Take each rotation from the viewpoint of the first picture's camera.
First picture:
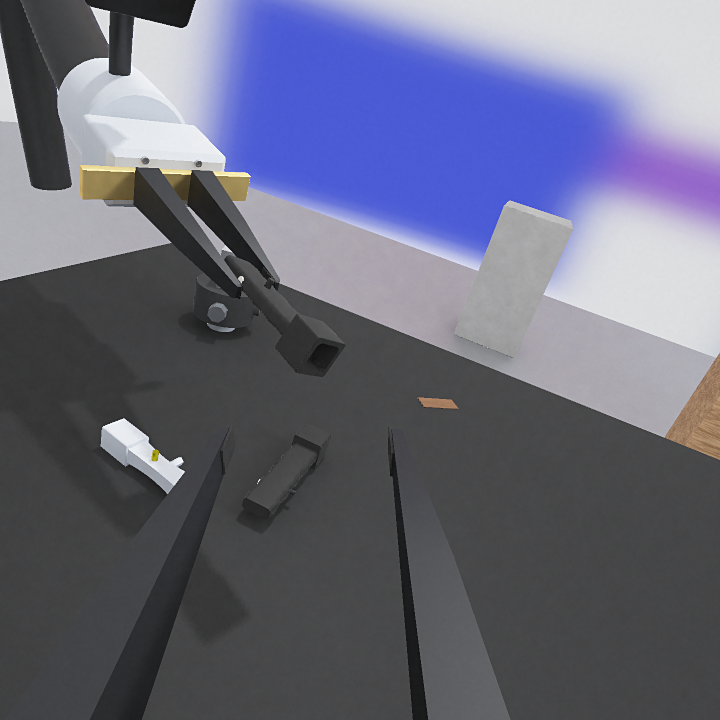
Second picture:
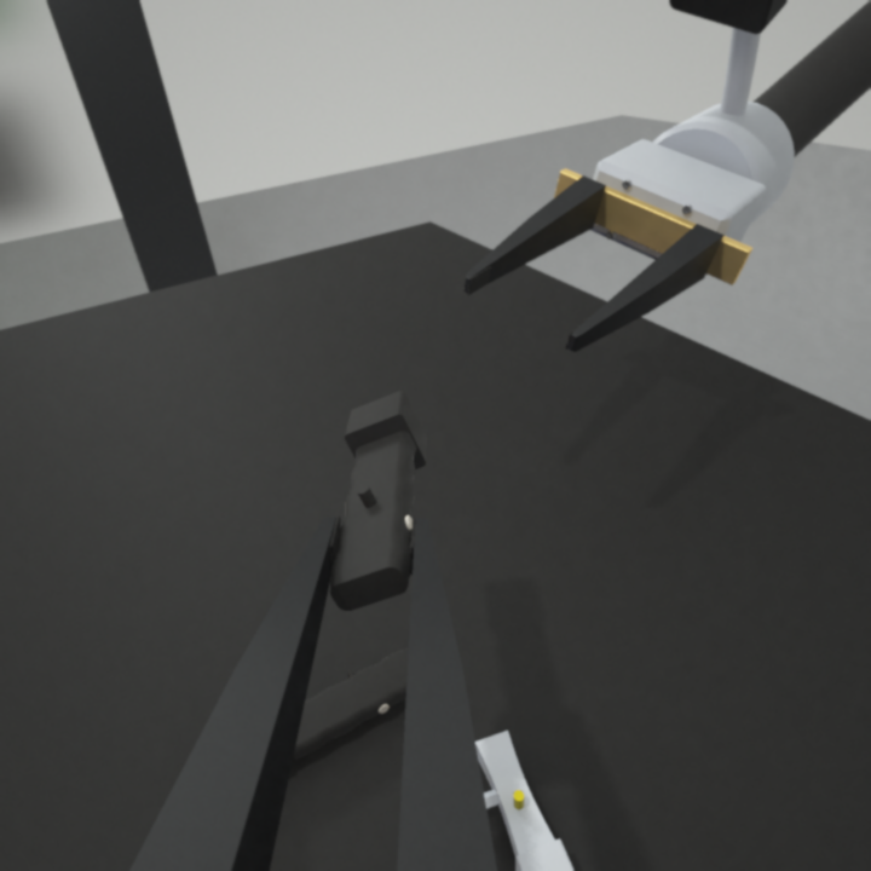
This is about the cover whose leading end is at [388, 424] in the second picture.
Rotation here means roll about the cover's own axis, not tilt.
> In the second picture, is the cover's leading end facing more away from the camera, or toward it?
away
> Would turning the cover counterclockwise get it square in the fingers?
yes
